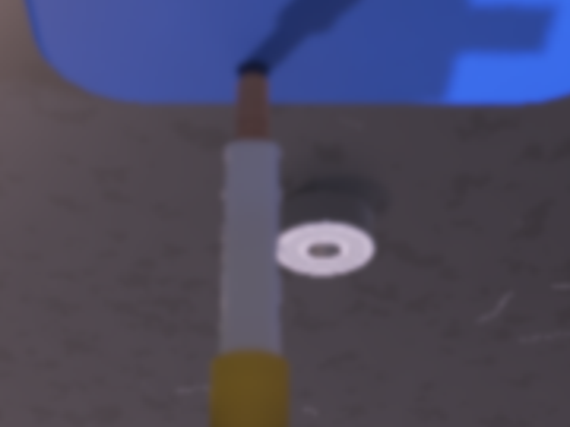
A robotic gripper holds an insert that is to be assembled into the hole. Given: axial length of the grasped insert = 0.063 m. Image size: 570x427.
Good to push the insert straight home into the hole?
Yes. It's lined up and straight, so push it straight in.
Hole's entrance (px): (253, 71)
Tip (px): (253, 83)
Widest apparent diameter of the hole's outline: 35 px
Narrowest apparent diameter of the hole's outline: 22 px
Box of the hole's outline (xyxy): [235, 60, 270, 81]
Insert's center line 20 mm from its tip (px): (251, 226)
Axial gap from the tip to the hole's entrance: 1.9 mm
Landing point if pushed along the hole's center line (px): (253, 71)
